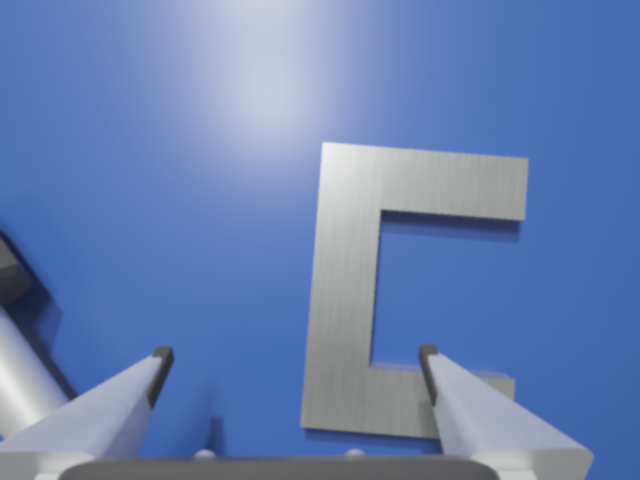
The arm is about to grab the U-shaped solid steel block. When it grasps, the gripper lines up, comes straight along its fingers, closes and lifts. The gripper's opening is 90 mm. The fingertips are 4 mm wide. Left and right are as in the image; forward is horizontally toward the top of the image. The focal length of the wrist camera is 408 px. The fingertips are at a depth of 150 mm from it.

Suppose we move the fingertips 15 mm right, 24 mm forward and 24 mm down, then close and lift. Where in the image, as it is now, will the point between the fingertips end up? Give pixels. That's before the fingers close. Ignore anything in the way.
[334, 281]

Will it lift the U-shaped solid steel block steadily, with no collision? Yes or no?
No

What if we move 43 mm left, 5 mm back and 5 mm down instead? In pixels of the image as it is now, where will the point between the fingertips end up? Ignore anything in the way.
[184, 361]
